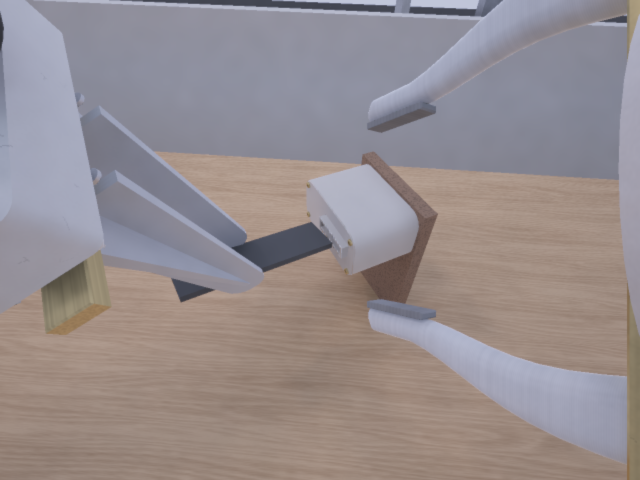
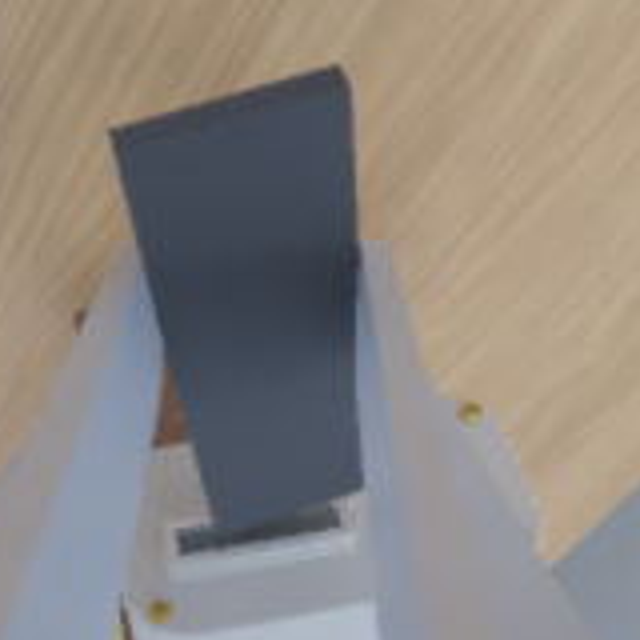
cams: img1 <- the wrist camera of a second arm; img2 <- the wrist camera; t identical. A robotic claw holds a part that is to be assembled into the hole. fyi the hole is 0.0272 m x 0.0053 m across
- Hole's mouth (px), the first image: (329, 237)
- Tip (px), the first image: (321, 234)
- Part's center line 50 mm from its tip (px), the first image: (252, 257)
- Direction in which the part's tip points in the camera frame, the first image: [0.85, -0.29, 0.44]
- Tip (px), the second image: (289, 503)
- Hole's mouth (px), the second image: (257, 526)
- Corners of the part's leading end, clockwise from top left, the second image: (211, 517), (359, 468), (367, 489), (218, 538)
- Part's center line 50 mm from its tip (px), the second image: (265, 344)
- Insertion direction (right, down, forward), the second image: [-0.01, 0.78, 0.62]
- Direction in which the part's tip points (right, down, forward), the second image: [0.06, 0.69, 0.72]
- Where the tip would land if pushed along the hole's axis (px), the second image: (289, 513)
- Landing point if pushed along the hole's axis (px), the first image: (325, 232)

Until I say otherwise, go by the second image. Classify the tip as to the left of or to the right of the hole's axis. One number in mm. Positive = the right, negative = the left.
+5.4

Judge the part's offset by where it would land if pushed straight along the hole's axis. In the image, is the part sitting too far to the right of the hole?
Yes

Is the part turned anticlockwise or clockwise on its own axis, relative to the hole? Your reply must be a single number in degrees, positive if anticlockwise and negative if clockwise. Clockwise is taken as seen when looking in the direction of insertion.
+6

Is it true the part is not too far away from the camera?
No

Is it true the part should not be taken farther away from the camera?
Yes

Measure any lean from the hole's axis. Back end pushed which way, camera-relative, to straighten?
Away from the camera.

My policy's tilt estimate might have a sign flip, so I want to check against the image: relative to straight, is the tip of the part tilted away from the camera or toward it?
The tip is tilted away from the camera.

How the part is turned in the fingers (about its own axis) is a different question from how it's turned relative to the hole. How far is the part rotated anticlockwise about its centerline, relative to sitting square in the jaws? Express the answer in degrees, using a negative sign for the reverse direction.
+19

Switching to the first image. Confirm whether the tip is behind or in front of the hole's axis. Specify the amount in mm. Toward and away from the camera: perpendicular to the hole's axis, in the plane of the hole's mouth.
Behind, 4.9 mm
